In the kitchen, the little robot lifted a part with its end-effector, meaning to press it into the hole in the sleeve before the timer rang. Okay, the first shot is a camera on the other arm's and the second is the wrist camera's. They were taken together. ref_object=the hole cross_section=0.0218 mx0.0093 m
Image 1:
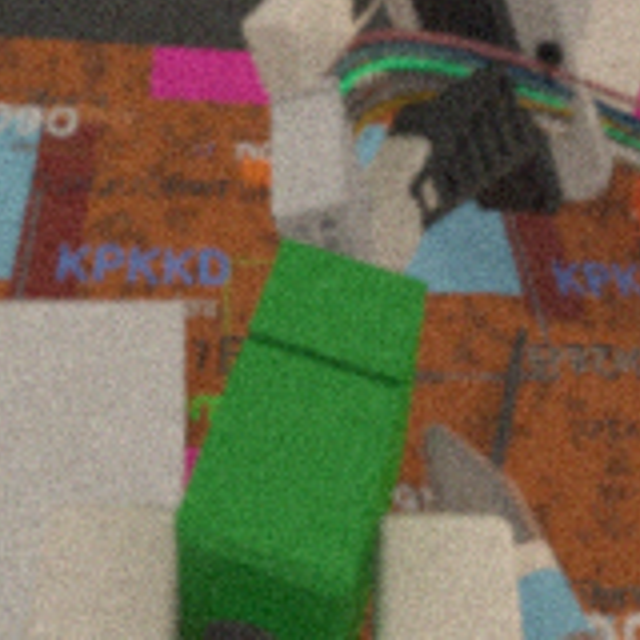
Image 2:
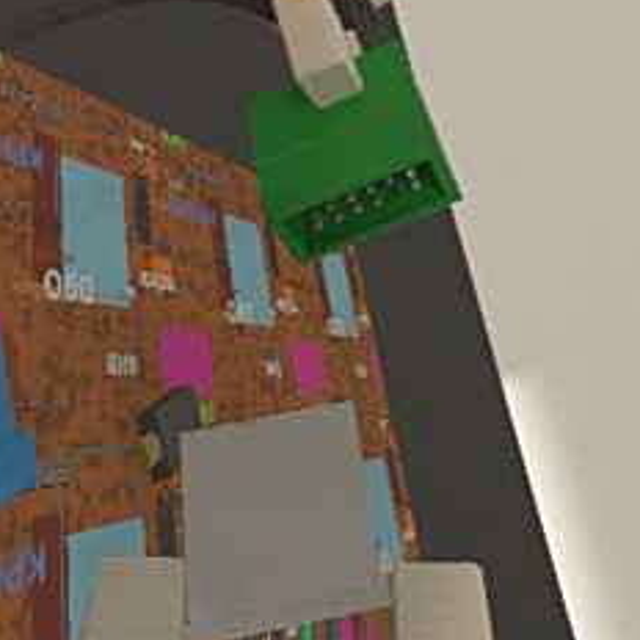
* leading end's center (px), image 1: [328, 274]
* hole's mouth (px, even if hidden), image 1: [347, 344]
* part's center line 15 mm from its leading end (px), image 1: [323, 177]
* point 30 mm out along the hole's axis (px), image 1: [421, 100]
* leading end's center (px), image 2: [270, 419]
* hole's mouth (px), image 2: [366, 209]
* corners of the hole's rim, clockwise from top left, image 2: [281, 220], [428, 159], [448, 198], [307, 255]
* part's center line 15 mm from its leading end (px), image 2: [285, 565]
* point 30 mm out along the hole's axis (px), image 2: [424, 428]
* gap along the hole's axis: 19.2 mm
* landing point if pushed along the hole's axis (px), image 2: [256, 287]
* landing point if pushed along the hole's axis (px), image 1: [272, 441]
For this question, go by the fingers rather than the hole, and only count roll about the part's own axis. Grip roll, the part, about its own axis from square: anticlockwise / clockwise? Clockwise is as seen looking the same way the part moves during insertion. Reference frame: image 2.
anticlockwise
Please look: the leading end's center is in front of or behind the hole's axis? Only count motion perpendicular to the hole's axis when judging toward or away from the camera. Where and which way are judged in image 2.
behind
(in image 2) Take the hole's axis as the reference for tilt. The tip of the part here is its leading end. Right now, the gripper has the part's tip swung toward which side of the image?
Right
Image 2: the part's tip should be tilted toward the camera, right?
no
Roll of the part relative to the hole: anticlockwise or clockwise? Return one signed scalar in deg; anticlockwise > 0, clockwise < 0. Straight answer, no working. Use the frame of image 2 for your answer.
-16
